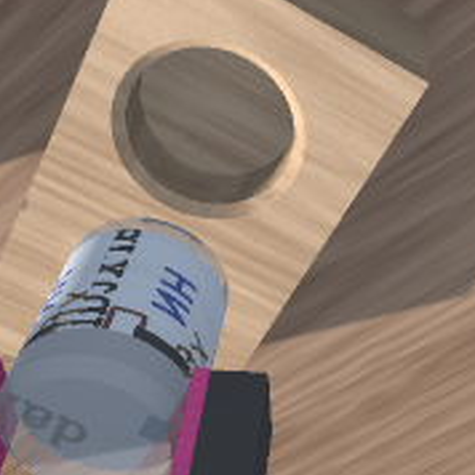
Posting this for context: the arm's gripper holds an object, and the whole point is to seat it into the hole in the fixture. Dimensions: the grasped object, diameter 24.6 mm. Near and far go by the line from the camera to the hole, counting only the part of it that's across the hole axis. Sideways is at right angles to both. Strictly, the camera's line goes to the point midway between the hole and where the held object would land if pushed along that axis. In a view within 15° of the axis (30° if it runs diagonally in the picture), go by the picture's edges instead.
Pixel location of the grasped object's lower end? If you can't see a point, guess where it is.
(151, 279)
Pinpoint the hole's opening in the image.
(208, 134)
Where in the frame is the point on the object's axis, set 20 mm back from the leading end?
(120, 359)
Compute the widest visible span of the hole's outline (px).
175
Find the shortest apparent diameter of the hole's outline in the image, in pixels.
153
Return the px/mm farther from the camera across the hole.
5.3
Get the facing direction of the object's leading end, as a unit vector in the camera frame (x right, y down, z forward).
[0.05, -0.59, 0.81]
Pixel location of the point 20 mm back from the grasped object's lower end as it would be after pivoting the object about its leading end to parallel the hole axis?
(120, 359)
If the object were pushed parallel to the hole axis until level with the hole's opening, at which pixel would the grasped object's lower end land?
(183, 198)
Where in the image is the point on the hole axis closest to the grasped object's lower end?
(178, 210)
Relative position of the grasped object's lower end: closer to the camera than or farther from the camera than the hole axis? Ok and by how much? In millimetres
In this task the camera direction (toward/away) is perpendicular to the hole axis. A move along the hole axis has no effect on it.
13.5 mm farther
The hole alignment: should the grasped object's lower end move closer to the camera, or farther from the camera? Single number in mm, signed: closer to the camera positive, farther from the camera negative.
13.5
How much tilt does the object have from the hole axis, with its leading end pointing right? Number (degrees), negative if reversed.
0.0
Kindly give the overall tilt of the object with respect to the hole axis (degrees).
0.0
